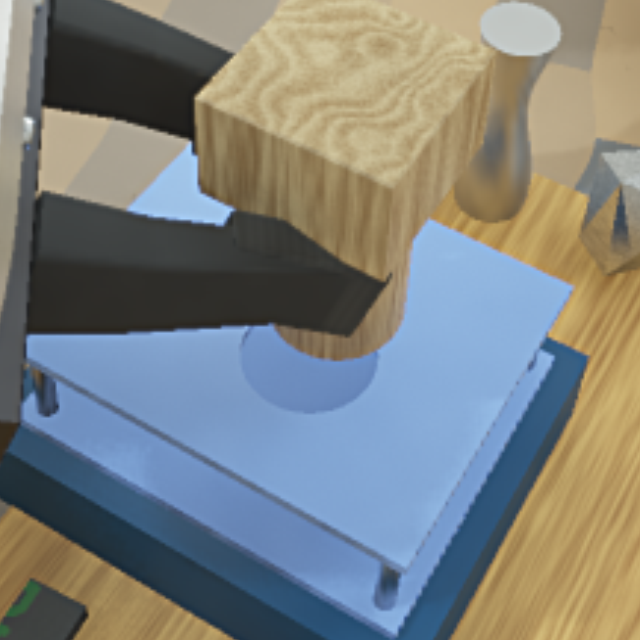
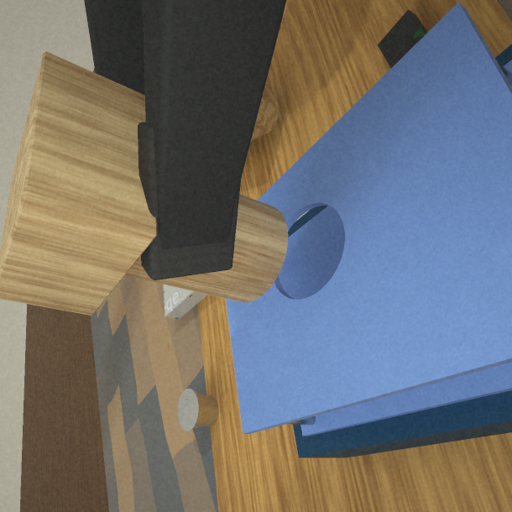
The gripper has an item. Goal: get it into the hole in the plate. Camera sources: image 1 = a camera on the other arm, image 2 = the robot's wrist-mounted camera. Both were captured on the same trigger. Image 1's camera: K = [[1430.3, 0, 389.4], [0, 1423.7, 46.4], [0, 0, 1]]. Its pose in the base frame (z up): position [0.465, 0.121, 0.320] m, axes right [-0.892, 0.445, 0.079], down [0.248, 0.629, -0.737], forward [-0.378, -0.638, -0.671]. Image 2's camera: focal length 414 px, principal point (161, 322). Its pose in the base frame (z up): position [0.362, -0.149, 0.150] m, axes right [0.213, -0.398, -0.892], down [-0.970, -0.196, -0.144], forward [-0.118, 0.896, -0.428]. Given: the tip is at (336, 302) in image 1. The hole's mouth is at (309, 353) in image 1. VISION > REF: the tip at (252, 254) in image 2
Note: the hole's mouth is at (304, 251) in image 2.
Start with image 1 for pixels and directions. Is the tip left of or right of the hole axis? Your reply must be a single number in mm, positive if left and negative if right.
-5.0
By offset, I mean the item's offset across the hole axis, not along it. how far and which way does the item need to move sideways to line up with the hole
5.0 mm left
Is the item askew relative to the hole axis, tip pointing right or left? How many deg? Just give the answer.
right, 1°
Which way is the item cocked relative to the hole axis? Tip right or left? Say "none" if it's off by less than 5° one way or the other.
none
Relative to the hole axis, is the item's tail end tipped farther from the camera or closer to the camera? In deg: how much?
closer, 1°
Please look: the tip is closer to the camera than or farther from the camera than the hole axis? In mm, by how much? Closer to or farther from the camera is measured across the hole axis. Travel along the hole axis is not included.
farther, 1.0 mm
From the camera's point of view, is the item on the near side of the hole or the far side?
The far side.
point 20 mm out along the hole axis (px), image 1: (313, 298)
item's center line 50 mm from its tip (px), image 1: (345, 143)
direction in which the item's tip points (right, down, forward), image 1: [-0.06, 0.73, 0.68]
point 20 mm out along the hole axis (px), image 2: (253, 236)
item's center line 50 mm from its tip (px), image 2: (94, 207)
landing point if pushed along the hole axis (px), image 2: (297, 266)
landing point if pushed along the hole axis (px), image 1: (332, 351)
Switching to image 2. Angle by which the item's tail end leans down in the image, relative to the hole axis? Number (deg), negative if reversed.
-1
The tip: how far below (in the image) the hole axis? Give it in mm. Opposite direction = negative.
5.0
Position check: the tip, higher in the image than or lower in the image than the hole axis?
lower
